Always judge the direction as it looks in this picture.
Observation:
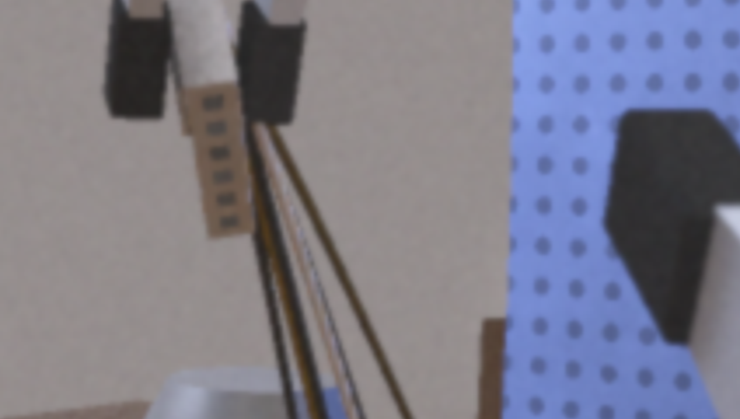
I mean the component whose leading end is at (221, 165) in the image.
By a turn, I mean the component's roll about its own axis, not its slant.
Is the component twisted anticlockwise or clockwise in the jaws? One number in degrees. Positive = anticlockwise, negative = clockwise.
16
